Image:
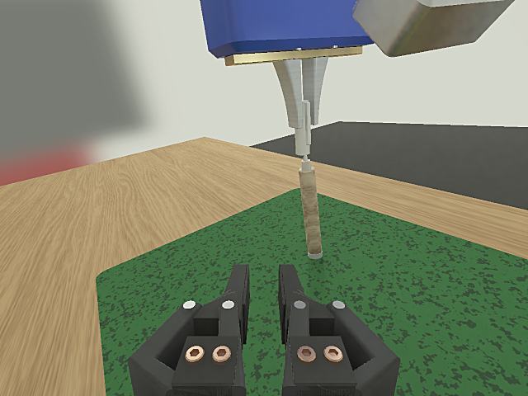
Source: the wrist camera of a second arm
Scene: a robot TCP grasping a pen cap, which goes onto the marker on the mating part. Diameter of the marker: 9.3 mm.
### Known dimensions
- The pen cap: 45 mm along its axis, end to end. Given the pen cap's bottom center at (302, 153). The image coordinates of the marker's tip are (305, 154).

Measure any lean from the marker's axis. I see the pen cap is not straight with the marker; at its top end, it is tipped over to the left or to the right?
It is tipped to the right.
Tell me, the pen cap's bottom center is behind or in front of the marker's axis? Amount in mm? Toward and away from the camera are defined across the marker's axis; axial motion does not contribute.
Unclear from this view: probably between 15.0 mm in front and 0.0 mm. I'd look again from closer, or from another side.
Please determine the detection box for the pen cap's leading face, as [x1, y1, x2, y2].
[295, 151, 309, 155]
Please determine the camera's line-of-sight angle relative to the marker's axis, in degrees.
75°
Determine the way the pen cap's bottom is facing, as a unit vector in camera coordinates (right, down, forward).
[0.10, 0.90, 0.42]
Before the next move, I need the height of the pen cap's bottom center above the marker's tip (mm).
2.4 mm
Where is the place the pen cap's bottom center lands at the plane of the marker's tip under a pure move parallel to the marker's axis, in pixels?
(303, 156)
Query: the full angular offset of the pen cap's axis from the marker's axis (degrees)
4°
